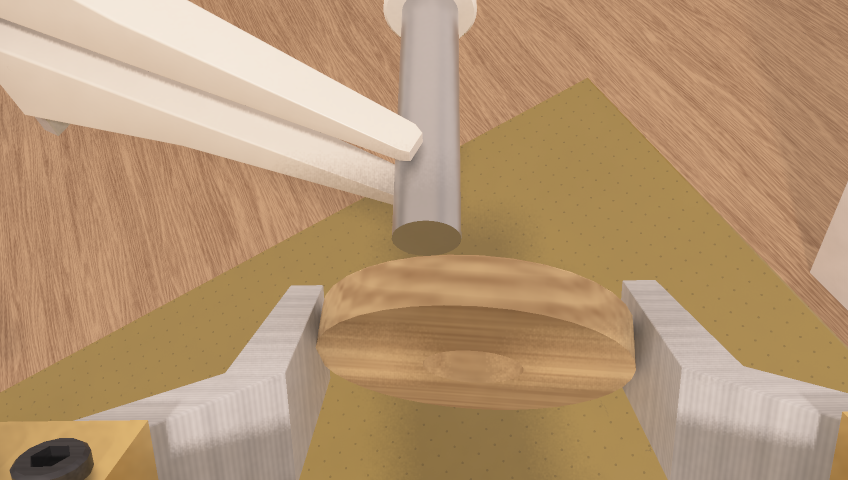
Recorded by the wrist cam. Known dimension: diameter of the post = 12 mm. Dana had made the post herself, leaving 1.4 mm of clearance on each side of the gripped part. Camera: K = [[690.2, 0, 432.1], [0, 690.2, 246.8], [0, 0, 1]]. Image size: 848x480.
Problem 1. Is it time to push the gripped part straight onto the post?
No. Tilt the gripped part's tail end 4 degrees right, pivoting on its leading end. Move the gripped part 7.8 mm left and 5.9 mm away from the camera. Then guide it straight on.
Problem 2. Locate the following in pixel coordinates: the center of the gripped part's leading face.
x=475, y=323
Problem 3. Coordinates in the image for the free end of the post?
x=426, y=239
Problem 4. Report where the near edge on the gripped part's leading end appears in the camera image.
x=480, y=254
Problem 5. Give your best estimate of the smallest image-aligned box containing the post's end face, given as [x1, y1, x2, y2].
[391, 220, 461, 255]
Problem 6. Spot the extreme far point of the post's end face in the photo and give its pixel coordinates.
x=427, y=255
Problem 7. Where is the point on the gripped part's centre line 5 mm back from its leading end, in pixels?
x=473, y=355
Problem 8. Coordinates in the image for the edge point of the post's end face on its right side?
x=461, y=238
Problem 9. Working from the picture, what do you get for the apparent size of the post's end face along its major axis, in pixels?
69 px
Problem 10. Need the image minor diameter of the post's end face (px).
35 px
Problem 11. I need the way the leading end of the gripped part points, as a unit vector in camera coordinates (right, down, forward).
[0.08, -0.88, 0.46]
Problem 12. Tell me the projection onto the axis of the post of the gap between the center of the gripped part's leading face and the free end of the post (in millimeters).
18.3 mm
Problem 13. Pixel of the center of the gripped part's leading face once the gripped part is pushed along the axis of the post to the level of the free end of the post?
x=472, y=220
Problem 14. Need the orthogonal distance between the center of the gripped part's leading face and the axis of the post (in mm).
9.8 mm
